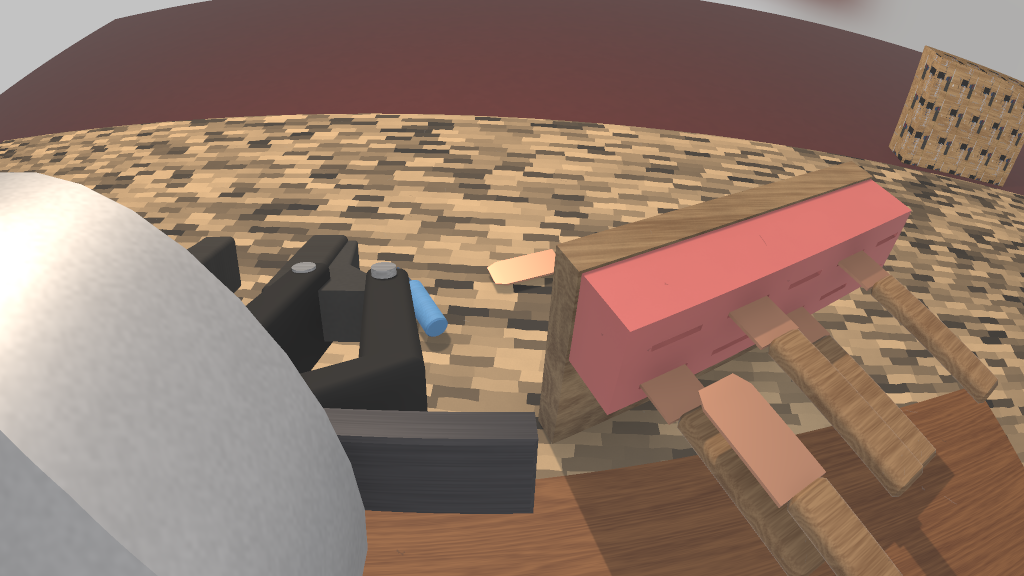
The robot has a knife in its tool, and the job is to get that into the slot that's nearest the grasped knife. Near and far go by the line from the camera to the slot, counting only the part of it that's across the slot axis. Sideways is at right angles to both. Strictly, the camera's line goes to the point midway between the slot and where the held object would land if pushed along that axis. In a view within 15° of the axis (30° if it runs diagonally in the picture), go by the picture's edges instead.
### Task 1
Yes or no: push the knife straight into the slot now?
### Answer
Yes. It's lined up and straight, so push it straight in.

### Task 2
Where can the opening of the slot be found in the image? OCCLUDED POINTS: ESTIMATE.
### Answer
(677, 337)

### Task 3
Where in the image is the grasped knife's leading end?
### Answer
(715, 382)

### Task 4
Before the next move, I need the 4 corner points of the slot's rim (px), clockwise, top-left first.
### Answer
(652, 346), (703, 324), (700, 330), (650, 352)

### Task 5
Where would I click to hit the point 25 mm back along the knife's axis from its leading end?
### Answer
(754, 429)

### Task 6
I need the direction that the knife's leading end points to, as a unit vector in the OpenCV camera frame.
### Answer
[-0.43, -0.63, 0.64]

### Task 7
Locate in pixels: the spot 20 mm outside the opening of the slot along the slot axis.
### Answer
(706, 372)

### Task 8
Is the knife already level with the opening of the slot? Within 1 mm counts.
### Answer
No

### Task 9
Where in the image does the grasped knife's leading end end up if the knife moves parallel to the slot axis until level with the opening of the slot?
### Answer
(677, 337)

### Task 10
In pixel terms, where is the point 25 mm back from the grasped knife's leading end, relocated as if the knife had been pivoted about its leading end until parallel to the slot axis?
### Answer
(754, 429)

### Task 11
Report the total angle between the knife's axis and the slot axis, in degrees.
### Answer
0
